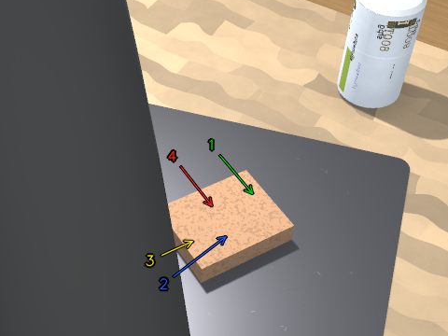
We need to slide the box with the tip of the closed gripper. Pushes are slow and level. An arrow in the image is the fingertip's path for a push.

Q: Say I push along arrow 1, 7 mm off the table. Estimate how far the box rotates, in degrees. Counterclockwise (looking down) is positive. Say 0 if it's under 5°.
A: -15
